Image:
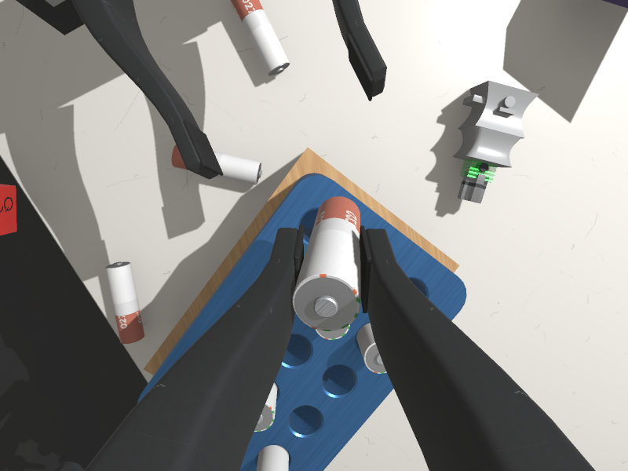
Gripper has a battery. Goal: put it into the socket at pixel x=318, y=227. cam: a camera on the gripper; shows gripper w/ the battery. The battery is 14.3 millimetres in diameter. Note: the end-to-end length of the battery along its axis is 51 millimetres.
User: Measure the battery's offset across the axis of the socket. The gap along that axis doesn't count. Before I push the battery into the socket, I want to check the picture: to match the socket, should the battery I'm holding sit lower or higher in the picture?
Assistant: lower
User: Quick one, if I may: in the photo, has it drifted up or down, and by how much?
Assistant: Up, 8.7 mm
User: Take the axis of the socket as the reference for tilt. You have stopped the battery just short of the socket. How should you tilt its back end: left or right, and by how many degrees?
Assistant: Right, 9°
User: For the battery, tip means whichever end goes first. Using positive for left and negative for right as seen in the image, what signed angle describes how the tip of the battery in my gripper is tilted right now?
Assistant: -9°
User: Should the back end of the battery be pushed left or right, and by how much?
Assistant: Right, 9°
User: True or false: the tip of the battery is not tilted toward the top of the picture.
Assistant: False
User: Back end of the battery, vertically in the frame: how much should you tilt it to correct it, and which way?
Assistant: 13°, up
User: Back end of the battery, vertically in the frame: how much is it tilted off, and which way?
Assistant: 13°, down
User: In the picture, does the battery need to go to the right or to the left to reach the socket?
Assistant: It needs to go to the left.
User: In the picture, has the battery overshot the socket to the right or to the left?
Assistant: It has overshot to the right.
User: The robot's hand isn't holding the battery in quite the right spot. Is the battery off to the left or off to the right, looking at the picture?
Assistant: It's off to the right.
